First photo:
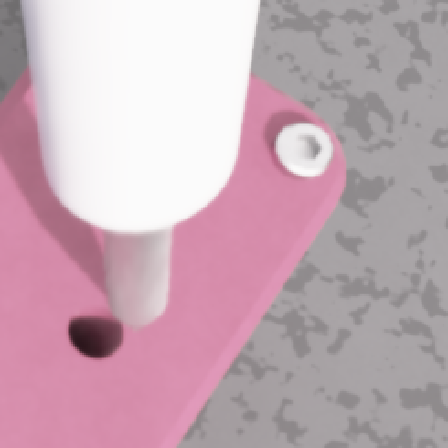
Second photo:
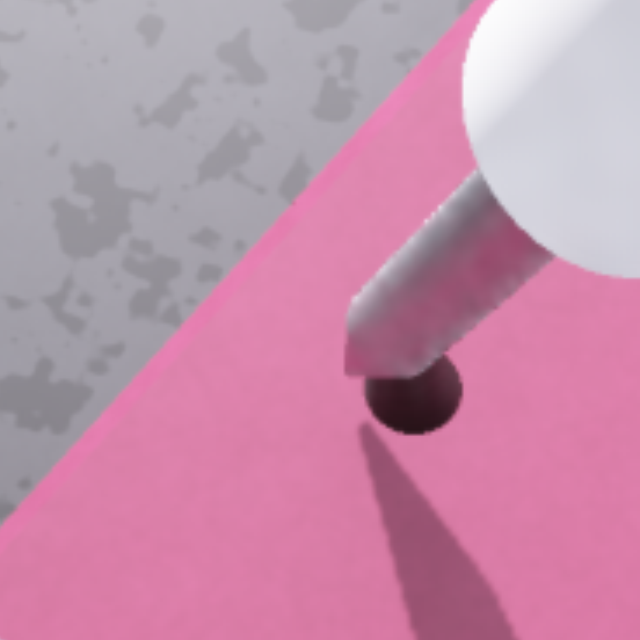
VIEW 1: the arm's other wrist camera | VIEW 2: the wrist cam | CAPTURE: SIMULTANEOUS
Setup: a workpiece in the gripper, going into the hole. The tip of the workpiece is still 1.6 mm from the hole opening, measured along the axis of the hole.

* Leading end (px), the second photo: (350, 370)
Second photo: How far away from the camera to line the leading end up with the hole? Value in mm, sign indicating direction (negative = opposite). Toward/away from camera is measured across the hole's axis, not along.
-0.4
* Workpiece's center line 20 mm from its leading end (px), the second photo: (492, 235)
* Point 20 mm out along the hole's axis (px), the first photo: (187, 256)
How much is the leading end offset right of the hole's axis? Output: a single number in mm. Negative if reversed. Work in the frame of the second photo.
-3.0
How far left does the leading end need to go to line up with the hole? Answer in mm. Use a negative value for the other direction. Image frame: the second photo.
-3.0
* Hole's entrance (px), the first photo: (95, 332)
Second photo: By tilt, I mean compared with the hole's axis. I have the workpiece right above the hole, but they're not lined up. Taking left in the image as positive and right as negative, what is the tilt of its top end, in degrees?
-19°
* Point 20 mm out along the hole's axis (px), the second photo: (404, 192)
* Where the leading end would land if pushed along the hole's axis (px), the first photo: (130, 333)
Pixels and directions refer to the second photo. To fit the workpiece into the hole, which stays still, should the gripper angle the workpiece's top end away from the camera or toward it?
Angle the top end 8 degrees away from the camera.
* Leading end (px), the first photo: (136, 327)
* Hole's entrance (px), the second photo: (413, 388)
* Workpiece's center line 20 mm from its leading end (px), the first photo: (137, 230)
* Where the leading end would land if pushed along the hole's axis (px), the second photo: (352, 383)
